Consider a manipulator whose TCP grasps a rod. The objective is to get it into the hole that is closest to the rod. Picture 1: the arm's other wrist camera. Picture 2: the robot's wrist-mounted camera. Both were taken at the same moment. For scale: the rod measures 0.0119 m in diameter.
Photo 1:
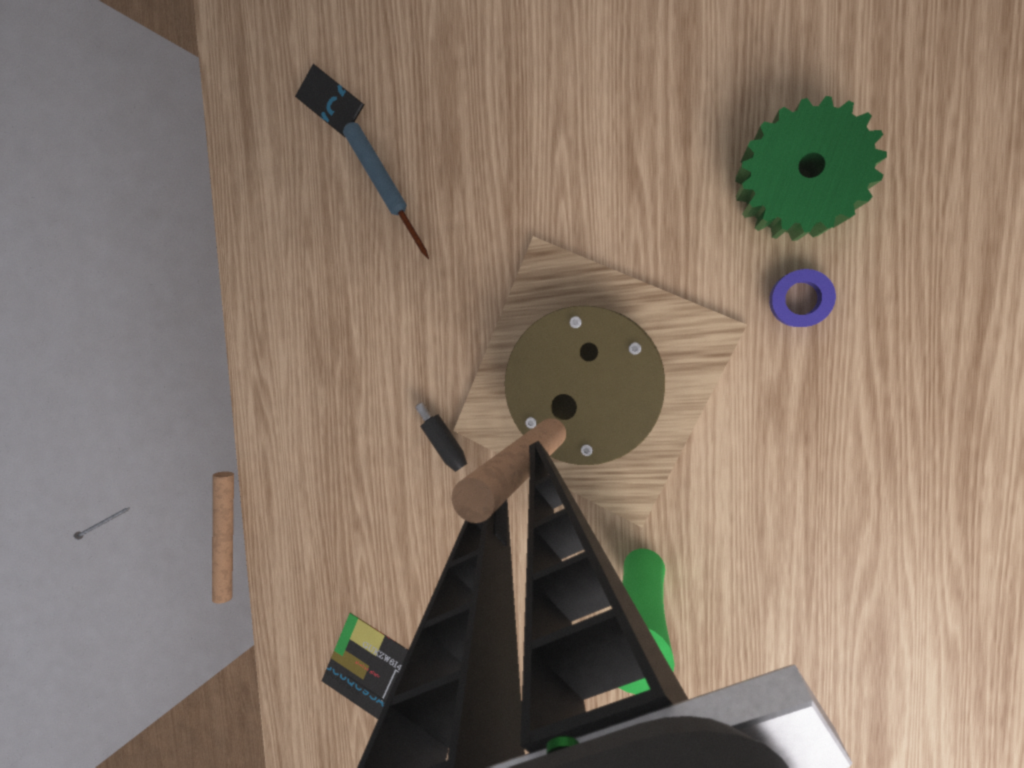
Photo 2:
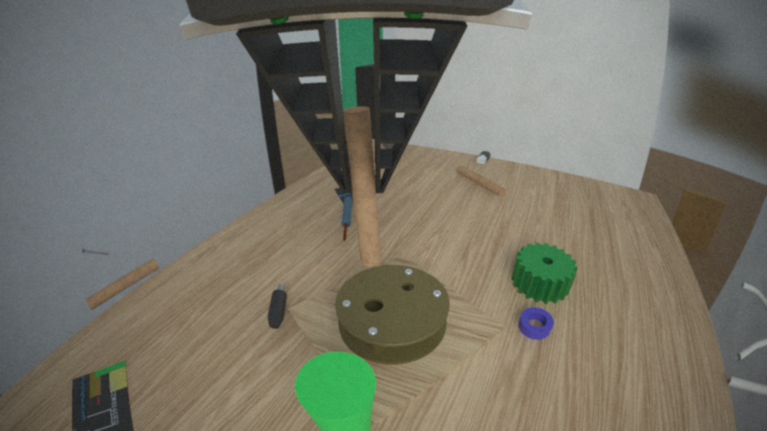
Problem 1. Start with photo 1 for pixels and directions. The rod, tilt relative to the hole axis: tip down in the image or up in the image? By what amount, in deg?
up, 1 degree
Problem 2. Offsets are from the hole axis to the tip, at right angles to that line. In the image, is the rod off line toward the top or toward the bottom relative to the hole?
Toward the bottom
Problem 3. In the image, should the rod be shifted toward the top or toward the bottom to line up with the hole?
Toward the top
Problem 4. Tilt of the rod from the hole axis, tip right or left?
right
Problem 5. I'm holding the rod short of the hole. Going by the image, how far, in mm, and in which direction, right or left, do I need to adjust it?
3 mm, left
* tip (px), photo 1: (551, 432)
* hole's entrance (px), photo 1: (563, 407)
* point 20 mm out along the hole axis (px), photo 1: (555, 413)
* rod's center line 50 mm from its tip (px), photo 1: (513, 465)
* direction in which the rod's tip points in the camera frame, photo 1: [0.31, -0.13, 0.94]
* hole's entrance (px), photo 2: (373, 305)
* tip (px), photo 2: (371, 259)
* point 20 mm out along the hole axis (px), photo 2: (372, 282)
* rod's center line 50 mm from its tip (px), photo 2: (362, 177)
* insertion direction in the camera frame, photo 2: [0.03, 0.86, 0.50]
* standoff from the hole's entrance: 41 mm
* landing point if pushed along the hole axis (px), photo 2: (374, 310)
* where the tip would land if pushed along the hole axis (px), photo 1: (569, 416)
